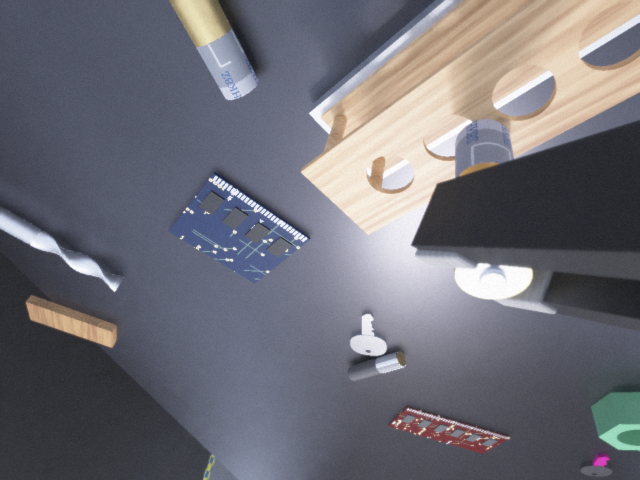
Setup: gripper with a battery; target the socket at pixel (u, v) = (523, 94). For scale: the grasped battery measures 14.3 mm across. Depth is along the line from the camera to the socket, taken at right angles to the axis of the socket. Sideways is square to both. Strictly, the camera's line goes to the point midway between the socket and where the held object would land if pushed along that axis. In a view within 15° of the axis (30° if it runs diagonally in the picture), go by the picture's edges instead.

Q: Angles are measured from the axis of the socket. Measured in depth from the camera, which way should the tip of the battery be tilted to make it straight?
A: Toward the camera
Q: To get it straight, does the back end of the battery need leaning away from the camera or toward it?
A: Away from the camera
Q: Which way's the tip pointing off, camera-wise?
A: Away from the camera.
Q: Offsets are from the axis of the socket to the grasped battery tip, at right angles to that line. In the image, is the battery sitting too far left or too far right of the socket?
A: Left
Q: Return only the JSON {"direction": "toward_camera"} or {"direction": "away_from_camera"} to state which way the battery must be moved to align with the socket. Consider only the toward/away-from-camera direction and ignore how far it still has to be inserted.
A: {"direction": "toward_camera"}
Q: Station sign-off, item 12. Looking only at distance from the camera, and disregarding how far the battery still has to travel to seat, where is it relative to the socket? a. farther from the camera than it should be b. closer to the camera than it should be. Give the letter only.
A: a
